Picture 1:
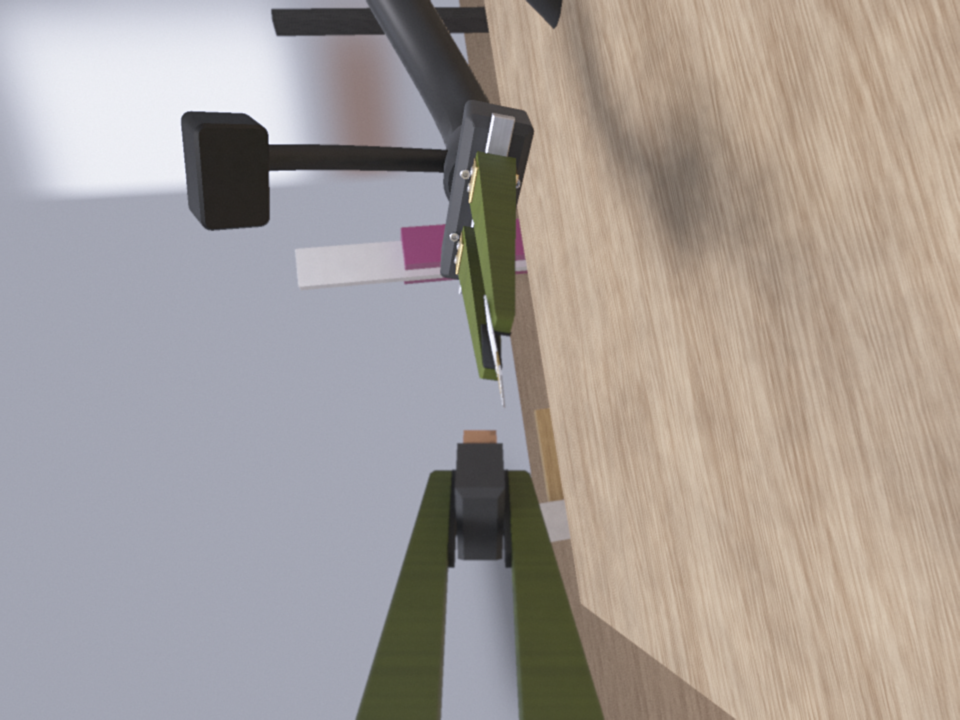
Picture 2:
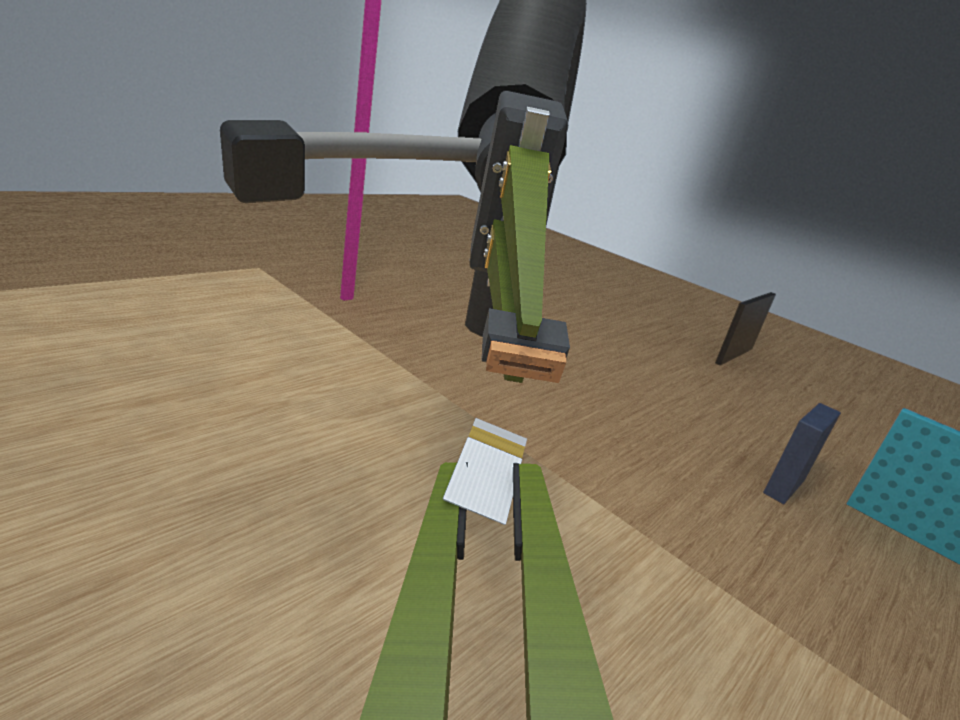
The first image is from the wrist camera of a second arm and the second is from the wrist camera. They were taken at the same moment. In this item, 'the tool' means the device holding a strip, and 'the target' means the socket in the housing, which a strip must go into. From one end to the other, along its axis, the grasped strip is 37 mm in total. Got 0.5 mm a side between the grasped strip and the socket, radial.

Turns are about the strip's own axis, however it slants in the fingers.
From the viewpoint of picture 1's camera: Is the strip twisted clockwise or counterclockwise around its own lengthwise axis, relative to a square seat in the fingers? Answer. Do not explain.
Counterclockwise
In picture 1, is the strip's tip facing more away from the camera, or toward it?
Toward
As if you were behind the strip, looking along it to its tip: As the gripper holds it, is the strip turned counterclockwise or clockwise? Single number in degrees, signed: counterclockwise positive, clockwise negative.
-18
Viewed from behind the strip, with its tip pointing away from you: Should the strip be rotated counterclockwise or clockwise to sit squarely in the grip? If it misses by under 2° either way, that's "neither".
Counterclockwise
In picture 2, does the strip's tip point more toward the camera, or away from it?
Away
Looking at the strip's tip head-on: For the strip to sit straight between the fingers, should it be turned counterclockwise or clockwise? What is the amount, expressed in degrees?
Clockwise, 18°
